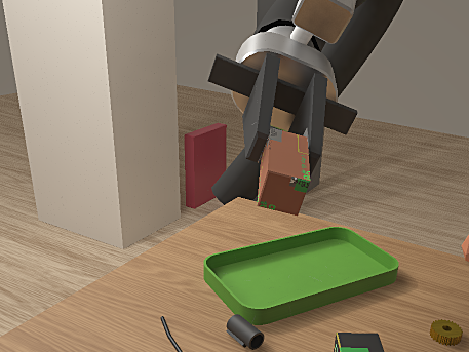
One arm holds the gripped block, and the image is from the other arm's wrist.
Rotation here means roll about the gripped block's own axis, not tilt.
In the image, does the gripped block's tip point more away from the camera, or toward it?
Toward
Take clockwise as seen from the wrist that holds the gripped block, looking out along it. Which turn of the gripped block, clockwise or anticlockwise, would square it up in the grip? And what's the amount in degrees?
Anticlockwise, 6°
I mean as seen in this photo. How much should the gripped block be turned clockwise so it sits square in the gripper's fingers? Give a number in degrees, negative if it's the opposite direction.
6
